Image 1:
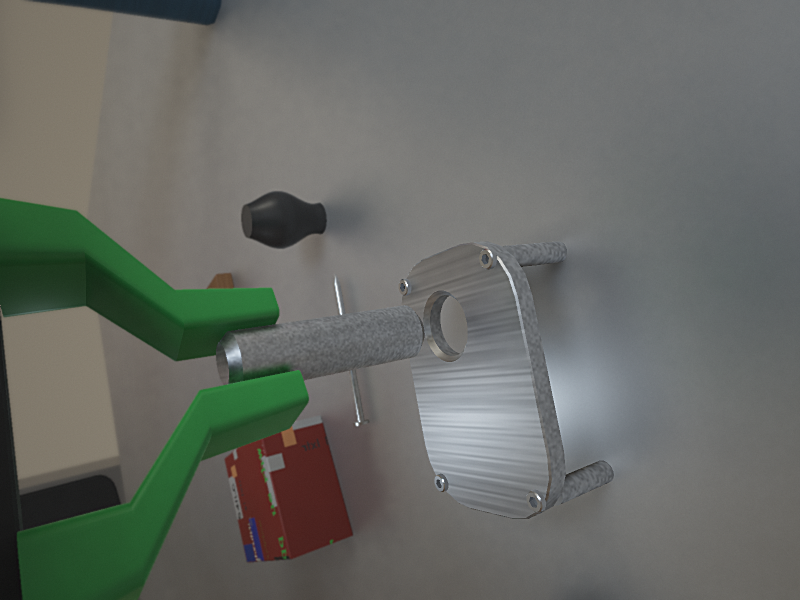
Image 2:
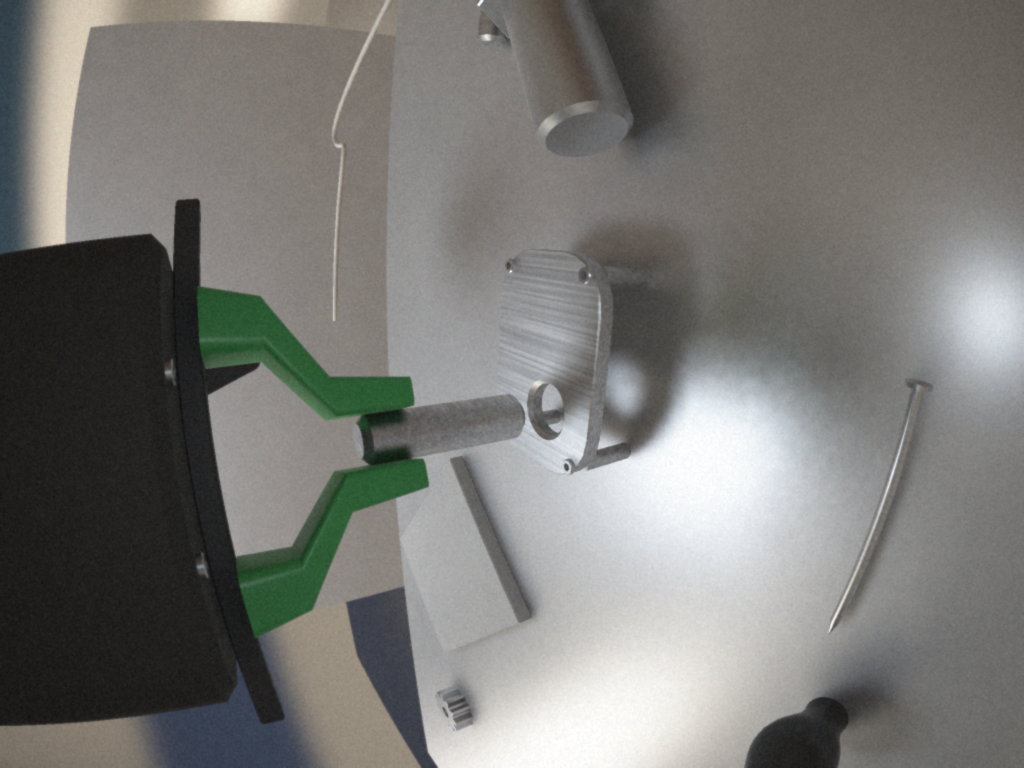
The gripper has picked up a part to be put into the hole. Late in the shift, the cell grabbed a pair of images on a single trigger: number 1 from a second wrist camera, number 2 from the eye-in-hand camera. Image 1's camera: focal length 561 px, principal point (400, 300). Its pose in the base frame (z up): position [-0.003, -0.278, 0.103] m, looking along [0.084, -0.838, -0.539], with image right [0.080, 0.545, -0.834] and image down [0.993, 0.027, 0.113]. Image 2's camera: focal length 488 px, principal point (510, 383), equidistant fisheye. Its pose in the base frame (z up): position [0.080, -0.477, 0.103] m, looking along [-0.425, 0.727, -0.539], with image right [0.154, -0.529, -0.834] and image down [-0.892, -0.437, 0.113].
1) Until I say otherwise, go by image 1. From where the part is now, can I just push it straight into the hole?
Yes. It's lined up and straight, so guide it straight in.
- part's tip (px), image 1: (414, 330)
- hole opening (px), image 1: (444, 326)
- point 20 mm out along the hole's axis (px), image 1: (373, 338)
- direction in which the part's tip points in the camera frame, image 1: [0.83, -0.12, 0.54]
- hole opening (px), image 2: (544, 410)
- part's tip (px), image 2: (516, 415)
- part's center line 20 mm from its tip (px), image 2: (451, 426)
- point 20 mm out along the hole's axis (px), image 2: (483, 420)
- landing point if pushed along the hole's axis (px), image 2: (543, 410)
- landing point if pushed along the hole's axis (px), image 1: (445, 324)
